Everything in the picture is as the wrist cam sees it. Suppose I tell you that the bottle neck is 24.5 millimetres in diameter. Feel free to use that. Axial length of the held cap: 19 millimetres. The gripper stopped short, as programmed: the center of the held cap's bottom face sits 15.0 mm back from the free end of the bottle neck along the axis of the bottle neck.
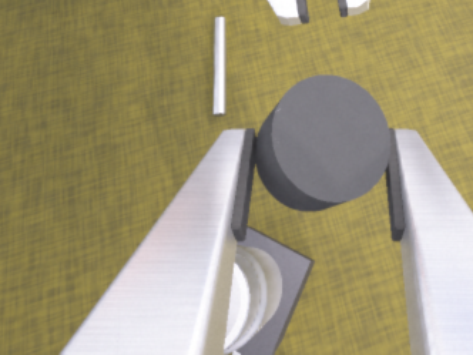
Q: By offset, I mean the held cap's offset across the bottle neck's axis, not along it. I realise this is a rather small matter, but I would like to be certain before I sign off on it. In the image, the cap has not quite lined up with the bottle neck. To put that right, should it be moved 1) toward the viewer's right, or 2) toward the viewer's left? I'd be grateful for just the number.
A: 2
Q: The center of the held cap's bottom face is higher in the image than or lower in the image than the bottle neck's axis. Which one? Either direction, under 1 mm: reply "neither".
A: Higher
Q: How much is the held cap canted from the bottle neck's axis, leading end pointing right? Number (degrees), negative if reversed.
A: -19.4
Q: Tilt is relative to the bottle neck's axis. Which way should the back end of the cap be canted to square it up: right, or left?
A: It should be canted left.
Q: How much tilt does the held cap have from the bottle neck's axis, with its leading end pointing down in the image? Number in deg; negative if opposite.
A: 1.0
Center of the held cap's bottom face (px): (308, 152)
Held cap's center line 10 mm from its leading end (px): (320, 143)
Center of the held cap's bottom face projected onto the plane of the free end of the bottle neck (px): (310, 163)
